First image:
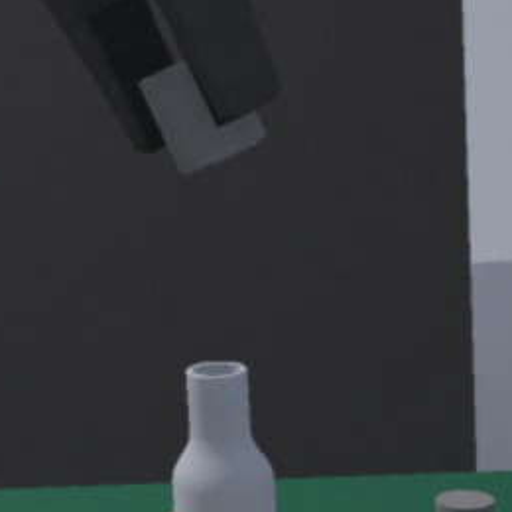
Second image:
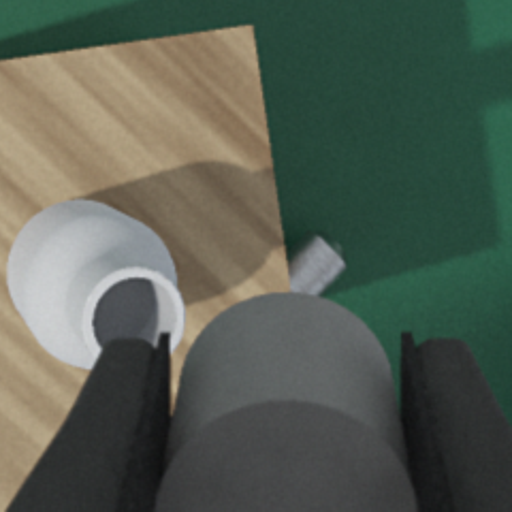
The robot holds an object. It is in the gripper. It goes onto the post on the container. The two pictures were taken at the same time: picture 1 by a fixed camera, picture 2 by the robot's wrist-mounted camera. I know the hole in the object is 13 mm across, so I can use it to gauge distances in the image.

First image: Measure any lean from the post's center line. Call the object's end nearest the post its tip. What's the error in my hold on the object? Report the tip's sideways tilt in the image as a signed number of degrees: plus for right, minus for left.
21°
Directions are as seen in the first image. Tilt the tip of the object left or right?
Left
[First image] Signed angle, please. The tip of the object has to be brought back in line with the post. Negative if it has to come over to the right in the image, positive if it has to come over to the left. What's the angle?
21°
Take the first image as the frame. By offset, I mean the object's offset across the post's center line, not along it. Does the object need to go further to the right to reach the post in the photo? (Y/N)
N
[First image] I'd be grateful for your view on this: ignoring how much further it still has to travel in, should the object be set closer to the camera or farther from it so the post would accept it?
farther
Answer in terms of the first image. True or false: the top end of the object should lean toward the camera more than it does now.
True
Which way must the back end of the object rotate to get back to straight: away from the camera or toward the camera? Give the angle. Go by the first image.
Toward the camera, 3°
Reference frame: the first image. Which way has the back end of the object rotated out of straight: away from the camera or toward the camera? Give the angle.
Away from the camera, 3°
